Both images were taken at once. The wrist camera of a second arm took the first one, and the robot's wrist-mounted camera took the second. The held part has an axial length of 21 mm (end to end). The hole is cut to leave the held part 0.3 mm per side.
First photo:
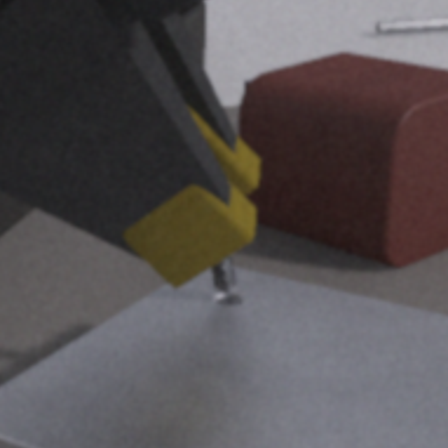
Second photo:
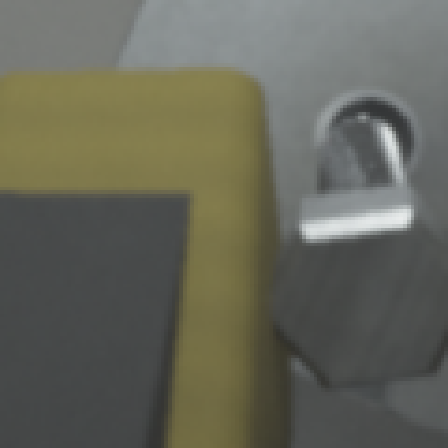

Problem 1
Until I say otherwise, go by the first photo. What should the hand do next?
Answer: Swing the held part's rear end 11° right and 12° away from the camera, pivoting on its leading end. Shift the held part 0.5 mm right. Then guide it straight in.
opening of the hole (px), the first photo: (228,299)
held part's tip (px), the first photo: (226,287)
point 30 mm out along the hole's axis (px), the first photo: (234,134)
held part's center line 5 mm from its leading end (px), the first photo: (221,263)
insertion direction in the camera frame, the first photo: [0.06, 0.92, 0.38]
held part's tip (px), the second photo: (361,155)
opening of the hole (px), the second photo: (367,141)
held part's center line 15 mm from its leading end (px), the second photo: (366,252)
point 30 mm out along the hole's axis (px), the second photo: (141,212)
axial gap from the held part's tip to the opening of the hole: 2.4 mm
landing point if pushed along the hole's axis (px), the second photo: (371,151)
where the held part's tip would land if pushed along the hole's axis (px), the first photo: (225,299)
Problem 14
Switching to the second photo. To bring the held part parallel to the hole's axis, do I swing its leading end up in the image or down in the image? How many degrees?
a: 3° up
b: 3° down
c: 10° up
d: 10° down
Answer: d
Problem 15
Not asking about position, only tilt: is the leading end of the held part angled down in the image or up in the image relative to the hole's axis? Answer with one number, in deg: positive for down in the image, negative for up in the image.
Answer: -10
